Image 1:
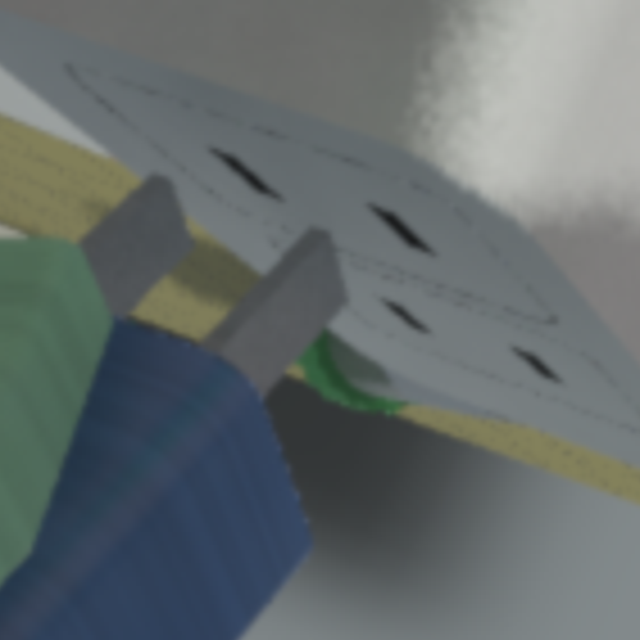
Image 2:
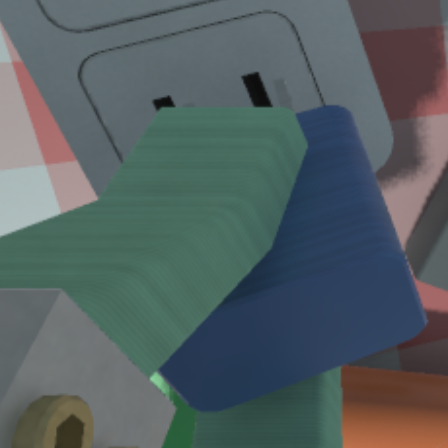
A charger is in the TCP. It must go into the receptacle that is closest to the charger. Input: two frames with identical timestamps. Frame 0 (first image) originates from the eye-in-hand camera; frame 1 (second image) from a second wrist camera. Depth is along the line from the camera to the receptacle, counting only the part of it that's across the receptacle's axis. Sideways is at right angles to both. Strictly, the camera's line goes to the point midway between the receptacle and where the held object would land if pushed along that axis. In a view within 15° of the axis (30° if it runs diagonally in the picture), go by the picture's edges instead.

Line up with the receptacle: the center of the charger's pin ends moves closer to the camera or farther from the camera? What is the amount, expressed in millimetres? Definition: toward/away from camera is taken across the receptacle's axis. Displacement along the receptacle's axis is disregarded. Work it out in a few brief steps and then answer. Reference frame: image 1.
Image 1: tip at (254, 233), receptacle at (323, 202)
Image 2: tip at (241, 105), receptacle at (216, 108)
Let g be the gap along the axis, d the offset away from image 1's camera, and s the offset to the right in image 1
s ≈ -3.0 mm
In image 1 it looks 4.0 mm out along the axis: 0.98 g + 0.21 d = 4.0
In image 2 it looks -1.0 mm out along the axis: 0.24 g - 0.96 d - 0.12 s = -1.0
Solving: g = 3.6 mm, d = 2.3 mm
So: closer, 2.3 mm
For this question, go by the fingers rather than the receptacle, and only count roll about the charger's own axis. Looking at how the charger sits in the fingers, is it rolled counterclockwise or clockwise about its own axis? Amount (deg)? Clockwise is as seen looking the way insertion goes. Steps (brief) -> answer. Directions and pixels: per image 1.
Across its tip, its midline runs from (168, 204) to (343, 263)
Square in the fingers, that would run from (168, 204) to (343, 263)
So it's rolled about 0°
So: 0 degrees
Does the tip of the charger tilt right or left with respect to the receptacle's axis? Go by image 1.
right
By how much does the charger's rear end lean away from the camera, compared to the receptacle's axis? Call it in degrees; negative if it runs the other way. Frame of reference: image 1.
-22
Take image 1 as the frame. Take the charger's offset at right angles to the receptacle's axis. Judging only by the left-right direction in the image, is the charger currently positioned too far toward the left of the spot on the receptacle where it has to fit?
Yes
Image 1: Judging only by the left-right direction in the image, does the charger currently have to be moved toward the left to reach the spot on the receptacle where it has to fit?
No
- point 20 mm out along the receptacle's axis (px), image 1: (186, 466)
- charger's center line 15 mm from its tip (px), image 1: (111, 380)
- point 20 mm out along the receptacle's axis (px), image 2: (211, 144)
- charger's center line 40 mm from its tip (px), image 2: (290, 307)
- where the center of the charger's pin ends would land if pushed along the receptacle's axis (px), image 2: (241, 99)
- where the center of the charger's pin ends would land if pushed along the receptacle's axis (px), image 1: (279, 187)
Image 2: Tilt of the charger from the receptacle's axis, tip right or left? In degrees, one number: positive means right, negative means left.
-4
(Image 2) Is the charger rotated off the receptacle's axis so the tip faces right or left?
left
